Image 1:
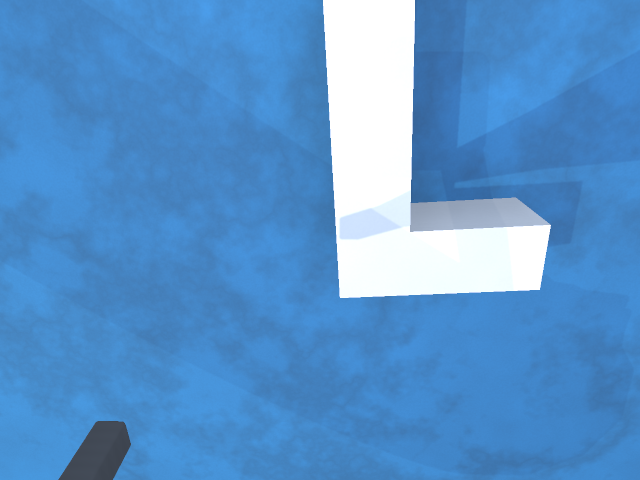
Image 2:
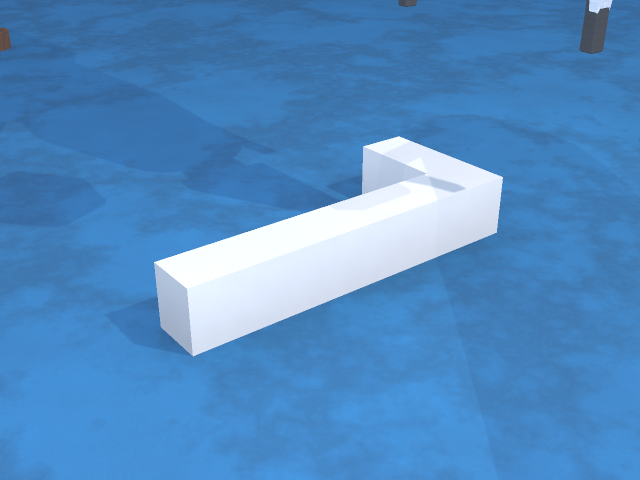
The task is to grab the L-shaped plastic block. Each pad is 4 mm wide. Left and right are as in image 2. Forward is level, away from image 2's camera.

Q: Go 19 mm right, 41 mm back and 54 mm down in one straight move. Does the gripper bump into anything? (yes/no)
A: no
